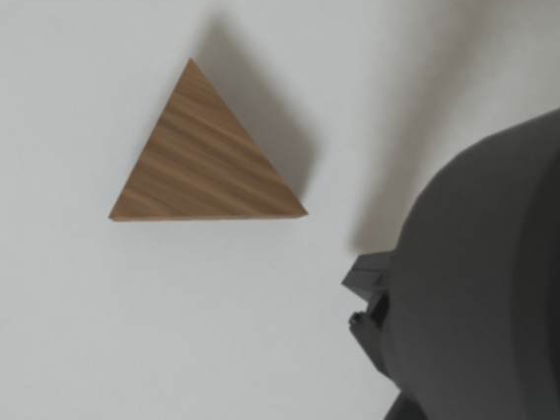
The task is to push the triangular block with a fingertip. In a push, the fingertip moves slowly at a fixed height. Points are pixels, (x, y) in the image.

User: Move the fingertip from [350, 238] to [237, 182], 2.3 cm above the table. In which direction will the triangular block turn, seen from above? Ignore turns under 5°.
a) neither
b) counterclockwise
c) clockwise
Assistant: a
